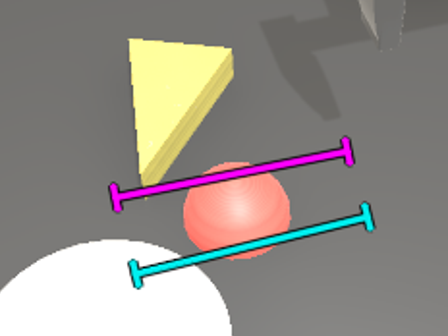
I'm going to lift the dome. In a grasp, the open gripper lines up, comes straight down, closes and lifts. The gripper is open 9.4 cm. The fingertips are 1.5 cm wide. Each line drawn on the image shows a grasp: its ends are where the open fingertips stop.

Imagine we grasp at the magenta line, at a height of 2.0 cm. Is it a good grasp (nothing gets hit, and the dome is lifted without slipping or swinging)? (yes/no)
no
